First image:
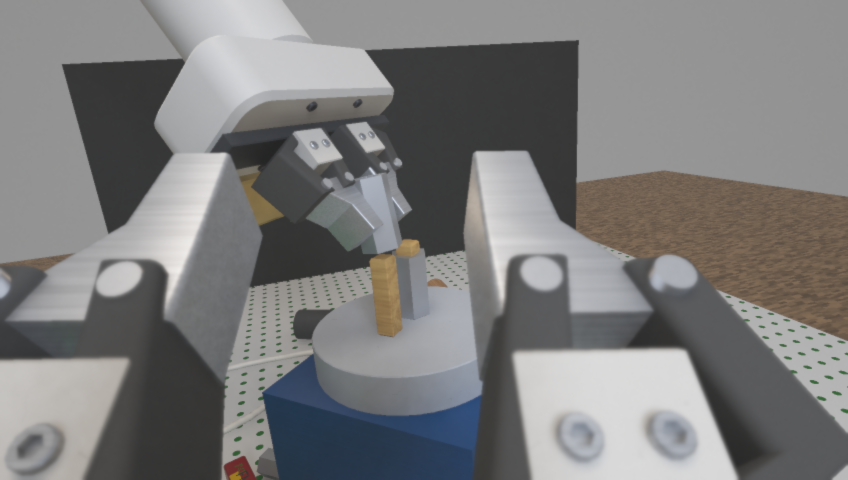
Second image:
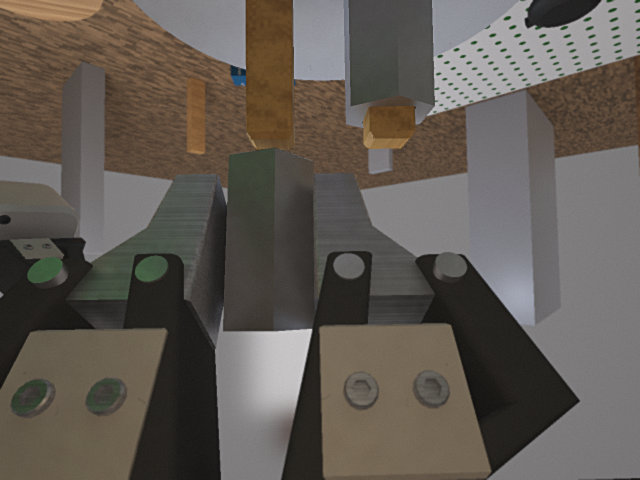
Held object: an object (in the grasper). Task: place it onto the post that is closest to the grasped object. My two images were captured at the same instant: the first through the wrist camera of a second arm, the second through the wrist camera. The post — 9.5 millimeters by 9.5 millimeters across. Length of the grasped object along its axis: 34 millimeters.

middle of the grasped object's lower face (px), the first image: (383, 248)
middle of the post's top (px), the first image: (382, 256)
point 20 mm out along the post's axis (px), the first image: (378, 216)
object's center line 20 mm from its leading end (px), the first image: (373, 207)
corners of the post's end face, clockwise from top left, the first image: (370, 258), (379, 253), (393, 254), (385, 259)
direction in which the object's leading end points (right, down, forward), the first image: [0.21, 0.95, 0.21]
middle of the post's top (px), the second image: (272, 144)
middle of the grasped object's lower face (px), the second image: (270, 166)
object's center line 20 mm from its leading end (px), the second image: (269, 257)
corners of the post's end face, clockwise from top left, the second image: (250, 139), (289, 138), (291, 150), (256, 150)
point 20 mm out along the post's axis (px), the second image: (273, 237)
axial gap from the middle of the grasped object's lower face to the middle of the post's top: 4.3 mm
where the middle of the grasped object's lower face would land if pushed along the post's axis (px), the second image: (269, 146)
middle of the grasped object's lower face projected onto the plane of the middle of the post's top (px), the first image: (383, 257)
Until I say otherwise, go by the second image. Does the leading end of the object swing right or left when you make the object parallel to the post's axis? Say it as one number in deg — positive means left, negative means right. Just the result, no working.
1
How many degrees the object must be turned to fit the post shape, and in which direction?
12° counterclockwise
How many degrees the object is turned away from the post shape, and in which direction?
12° clockwise
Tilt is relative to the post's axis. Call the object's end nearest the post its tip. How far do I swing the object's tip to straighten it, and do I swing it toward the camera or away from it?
9°, toward the camera
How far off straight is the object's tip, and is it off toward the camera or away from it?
9°, away from the camera
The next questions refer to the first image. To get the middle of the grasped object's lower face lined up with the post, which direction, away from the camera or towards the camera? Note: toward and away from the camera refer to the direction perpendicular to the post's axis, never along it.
away
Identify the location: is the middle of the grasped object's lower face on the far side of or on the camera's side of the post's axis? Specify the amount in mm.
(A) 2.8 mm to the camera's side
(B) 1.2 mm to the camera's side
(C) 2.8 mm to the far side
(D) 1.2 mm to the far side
B
